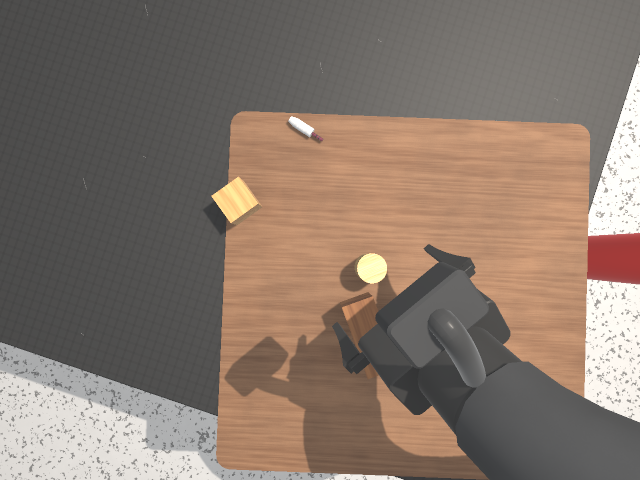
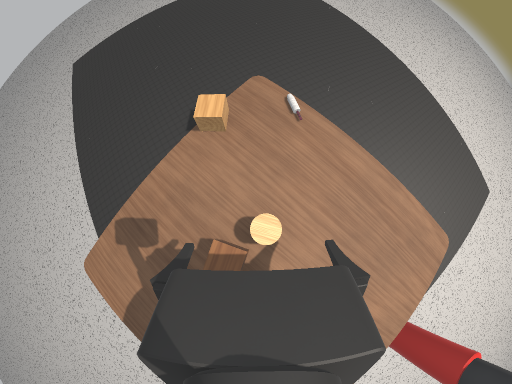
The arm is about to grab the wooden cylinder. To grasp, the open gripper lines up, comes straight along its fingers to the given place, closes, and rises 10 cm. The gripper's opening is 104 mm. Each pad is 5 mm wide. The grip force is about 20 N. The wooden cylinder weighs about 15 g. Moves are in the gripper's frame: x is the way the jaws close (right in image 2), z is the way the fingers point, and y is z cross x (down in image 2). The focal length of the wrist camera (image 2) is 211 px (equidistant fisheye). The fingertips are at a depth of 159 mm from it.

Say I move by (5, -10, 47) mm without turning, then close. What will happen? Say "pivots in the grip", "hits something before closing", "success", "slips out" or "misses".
misses

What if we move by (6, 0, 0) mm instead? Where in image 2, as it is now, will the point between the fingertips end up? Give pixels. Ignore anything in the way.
(267, 245)

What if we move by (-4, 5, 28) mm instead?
(254, 231)

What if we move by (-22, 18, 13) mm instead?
(234, 253)

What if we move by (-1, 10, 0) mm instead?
(258, 254)
